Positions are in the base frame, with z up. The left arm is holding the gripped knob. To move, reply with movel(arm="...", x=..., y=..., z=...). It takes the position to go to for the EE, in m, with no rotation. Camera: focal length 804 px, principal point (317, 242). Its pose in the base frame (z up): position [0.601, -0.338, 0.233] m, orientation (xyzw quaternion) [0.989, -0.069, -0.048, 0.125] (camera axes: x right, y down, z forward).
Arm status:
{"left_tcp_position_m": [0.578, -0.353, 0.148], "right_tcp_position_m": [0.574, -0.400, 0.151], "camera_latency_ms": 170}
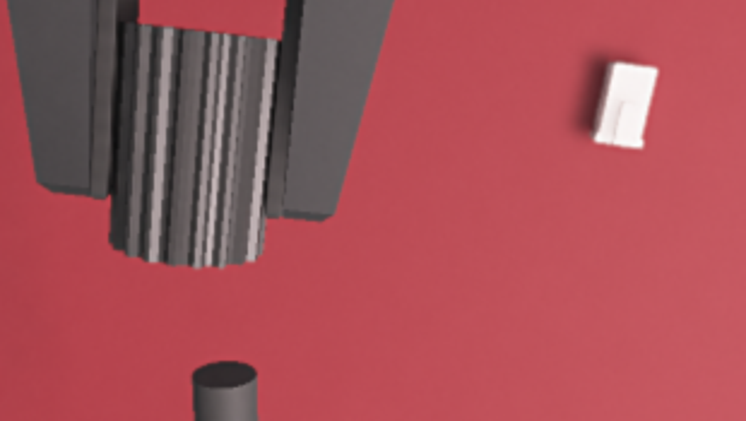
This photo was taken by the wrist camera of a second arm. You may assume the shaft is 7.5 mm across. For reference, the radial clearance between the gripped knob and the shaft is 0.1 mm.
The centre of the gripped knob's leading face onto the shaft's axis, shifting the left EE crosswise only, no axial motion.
movel(arm="left", x=0.582, y=-0.354, z=0.148)
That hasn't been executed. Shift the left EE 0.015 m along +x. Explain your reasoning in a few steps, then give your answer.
Now at [0.578, -0.353, 0.148]
Move by [0.015, 0.000, 0.000]
x: 0.578 + 0.015 = 0.593
y: -0.353 + 0.000 = -0.353
z: 0.148 + 0.000 = 0.148
Answer: movel(arm="left", x=0.593, y=-0.353, z=0.148)
